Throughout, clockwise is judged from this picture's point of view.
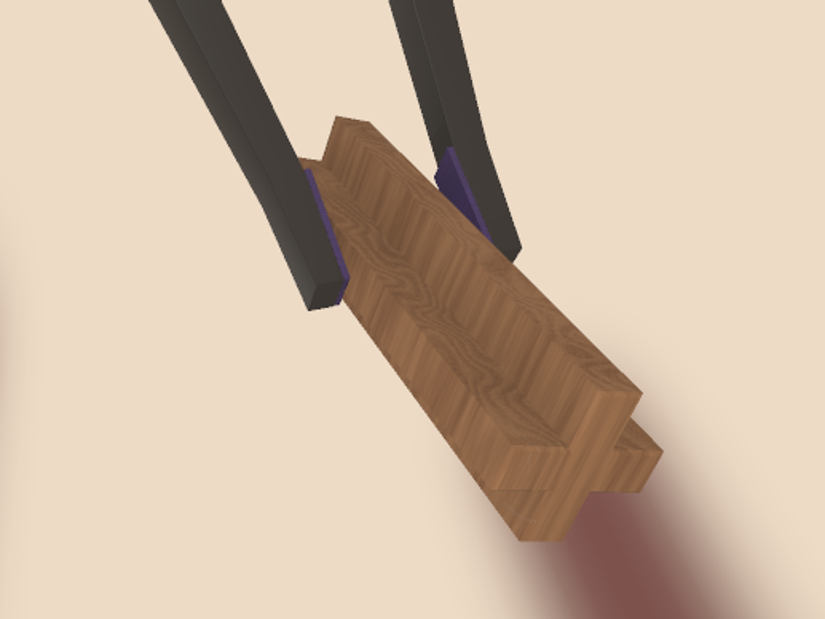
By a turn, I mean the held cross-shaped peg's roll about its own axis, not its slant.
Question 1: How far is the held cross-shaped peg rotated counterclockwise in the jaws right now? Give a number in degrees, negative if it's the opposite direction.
-17
